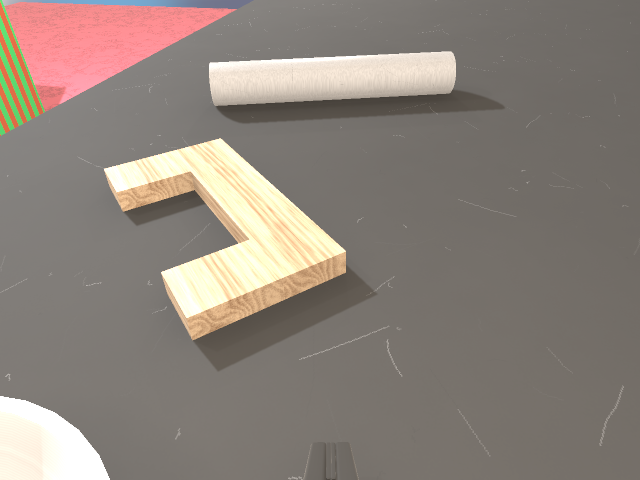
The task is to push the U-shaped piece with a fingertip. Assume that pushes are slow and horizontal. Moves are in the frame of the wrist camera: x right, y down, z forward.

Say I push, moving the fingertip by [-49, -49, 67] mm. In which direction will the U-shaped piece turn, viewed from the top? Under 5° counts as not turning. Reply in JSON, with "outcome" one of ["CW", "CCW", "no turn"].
{"outcome": "CW"}

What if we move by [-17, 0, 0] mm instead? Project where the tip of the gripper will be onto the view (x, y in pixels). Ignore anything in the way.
[267, 459]

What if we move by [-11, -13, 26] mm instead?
[294, 381]
